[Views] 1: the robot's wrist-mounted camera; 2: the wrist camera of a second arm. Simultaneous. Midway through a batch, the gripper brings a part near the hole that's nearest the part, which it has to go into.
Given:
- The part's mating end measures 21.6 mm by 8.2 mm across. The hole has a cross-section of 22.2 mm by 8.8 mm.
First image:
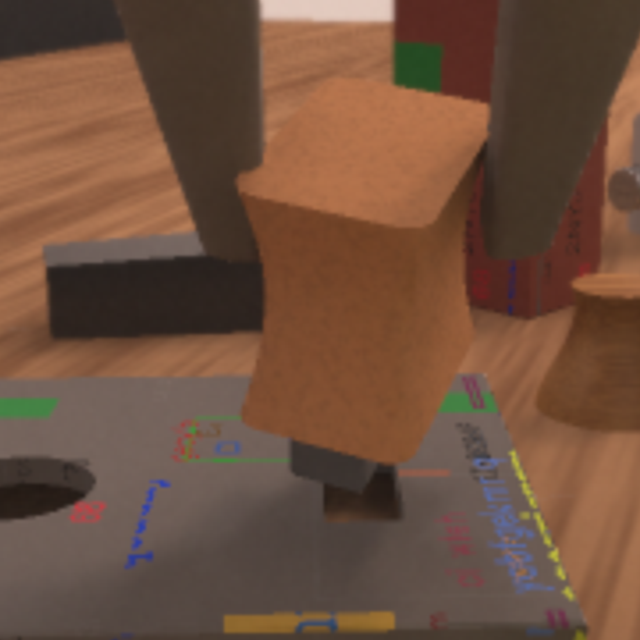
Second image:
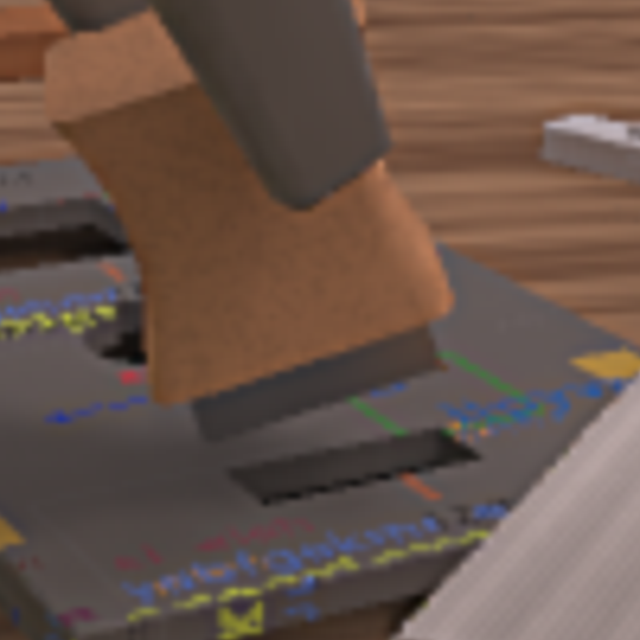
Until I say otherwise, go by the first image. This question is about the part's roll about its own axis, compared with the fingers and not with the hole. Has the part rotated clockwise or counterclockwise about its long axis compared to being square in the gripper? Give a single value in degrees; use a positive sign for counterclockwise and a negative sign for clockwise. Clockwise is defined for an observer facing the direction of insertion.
-22
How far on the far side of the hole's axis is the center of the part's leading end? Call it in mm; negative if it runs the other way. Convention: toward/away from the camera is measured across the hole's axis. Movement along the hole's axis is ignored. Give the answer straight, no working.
-3.4
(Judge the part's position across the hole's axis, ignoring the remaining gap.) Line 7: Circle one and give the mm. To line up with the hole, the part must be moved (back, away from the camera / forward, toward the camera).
Back, away from the camera, 3.4 mm
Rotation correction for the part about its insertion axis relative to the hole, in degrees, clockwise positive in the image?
-22
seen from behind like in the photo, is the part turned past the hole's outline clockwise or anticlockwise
clockwise
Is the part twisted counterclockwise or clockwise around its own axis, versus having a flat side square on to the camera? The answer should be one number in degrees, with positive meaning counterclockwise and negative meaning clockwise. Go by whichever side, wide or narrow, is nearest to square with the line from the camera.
-18
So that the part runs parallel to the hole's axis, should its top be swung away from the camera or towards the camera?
away
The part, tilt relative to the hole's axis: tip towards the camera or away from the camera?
away
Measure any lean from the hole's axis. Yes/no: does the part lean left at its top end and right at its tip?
no
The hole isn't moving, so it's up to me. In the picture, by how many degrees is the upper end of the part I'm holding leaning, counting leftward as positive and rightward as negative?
-2°
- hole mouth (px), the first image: [361, 481]
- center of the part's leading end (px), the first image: [360, 427]
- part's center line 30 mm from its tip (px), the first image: [372, 190]
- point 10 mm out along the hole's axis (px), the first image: [361, 400]
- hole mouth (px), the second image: [354, 464]
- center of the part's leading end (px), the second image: [319, 385]
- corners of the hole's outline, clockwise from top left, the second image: [221, 470], [438, 426], [486, 458], [264, 505]
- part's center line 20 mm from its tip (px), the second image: [253, 190]
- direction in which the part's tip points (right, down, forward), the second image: [0.25, 0.88, 0.40]
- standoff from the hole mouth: 8.0 mm
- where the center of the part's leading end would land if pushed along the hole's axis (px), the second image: [319, 470]
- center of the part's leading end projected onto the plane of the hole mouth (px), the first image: [360, 493]
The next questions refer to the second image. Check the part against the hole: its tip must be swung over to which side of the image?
Left
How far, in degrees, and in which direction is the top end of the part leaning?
16° to the left
